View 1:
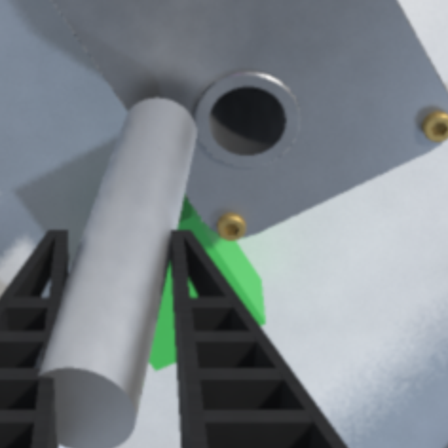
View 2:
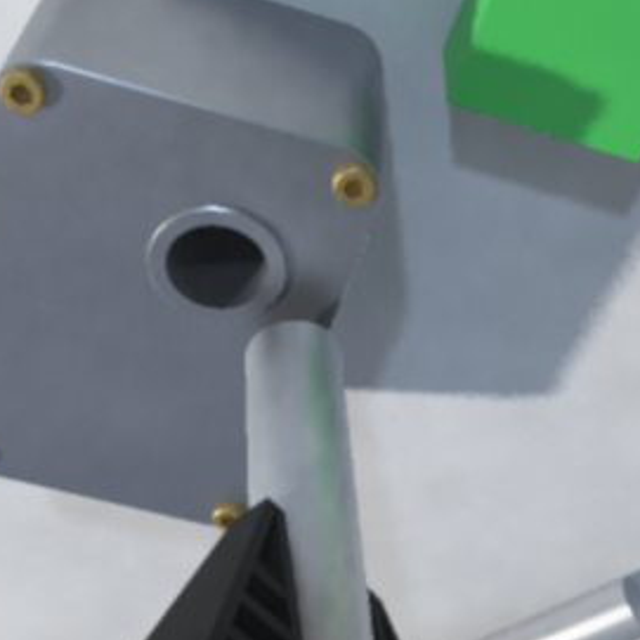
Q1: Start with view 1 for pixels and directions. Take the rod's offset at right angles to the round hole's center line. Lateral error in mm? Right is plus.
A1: -19.5 mm

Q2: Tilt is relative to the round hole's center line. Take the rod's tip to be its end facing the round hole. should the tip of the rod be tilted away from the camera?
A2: yes

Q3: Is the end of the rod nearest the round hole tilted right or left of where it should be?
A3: right

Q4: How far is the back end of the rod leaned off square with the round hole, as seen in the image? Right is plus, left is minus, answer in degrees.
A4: -5.7°
